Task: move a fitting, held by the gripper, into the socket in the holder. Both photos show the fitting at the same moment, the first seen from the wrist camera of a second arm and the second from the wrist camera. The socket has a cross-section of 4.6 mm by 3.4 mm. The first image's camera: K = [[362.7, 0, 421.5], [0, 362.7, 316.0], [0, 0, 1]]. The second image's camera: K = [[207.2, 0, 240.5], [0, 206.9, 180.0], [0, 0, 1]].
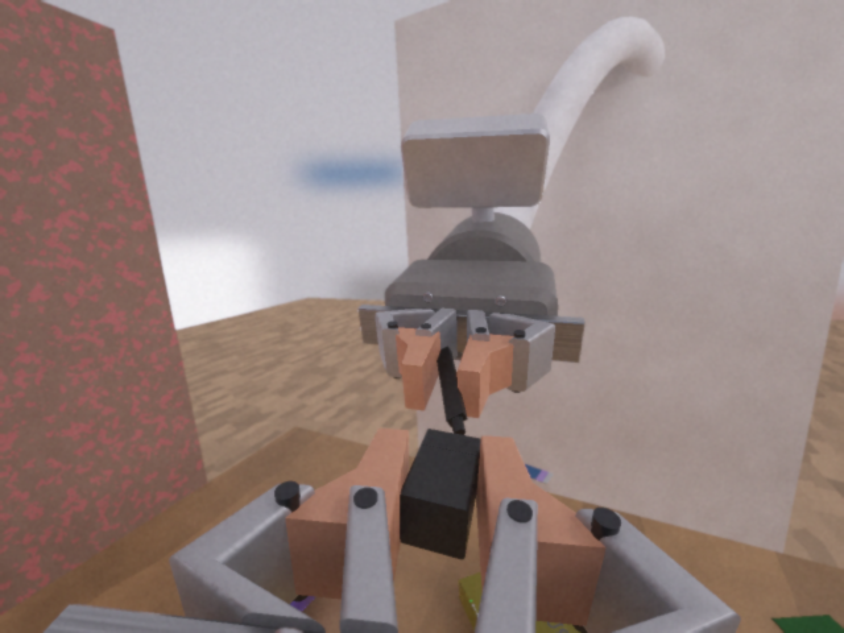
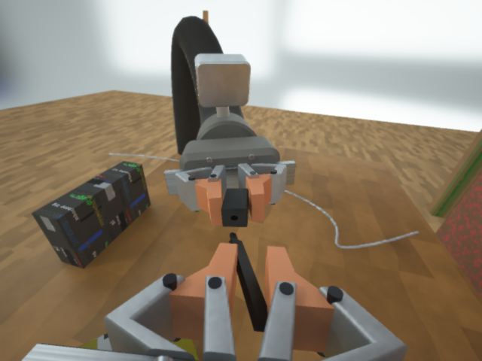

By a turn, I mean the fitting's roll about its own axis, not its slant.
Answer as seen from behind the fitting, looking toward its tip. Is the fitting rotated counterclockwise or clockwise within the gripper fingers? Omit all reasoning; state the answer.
Clockwise

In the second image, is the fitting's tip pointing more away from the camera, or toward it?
Away

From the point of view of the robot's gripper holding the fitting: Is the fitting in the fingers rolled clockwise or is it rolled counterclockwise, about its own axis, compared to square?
Clockwise
